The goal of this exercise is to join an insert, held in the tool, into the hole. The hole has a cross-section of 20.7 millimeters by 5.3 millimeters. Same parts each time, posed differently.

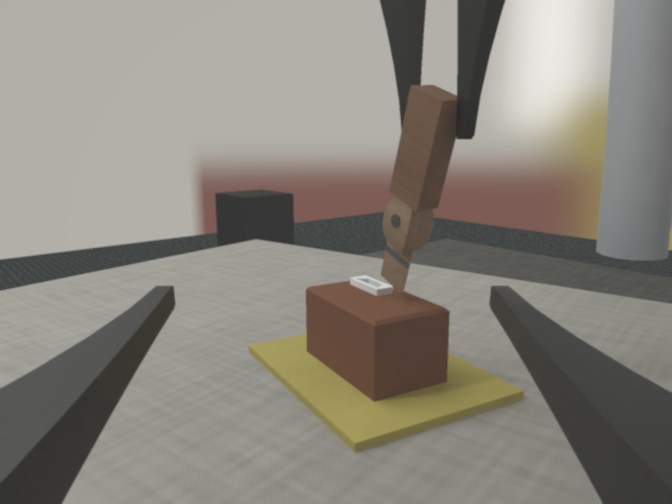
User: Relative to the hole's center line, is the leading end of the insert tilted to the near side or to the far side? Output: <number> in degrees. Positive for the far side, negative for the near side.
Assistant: 19

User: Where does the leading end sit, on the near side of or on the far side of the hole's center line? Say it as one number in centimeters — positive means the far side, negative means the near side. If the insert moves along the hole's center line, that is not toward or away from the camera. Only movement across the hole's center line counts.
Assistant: -1.38

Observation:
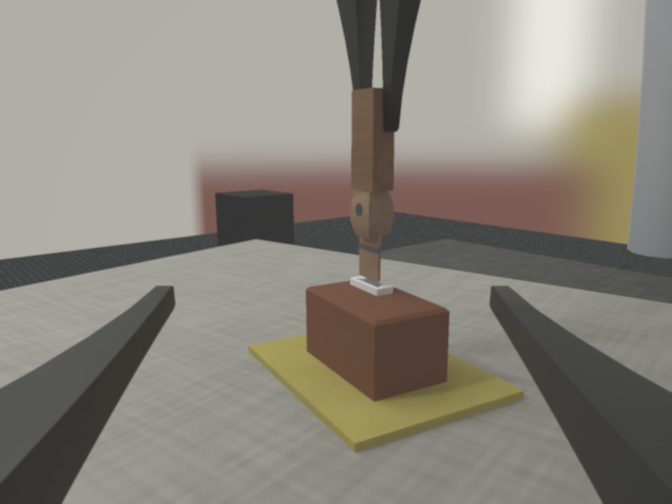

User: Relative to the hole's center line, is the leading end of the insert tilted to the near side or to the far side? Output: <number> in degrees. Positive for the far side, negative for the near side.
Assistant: 0

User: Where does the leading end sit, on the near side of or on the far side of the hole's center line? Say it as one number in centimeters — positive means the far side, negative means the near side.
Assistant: -0.02

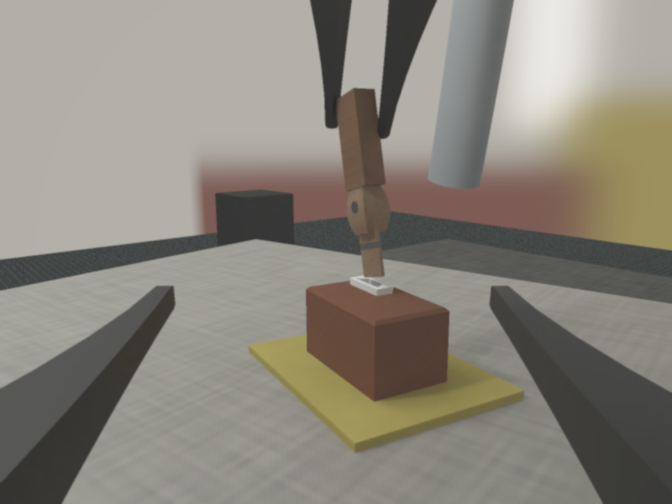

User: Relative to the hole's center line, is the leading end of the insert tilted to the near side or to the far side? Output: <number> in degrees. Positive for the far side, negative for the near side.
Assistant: -12

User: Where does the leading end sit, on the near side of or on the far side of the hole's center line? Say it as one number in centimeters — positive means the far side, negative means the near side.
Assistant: -0.35
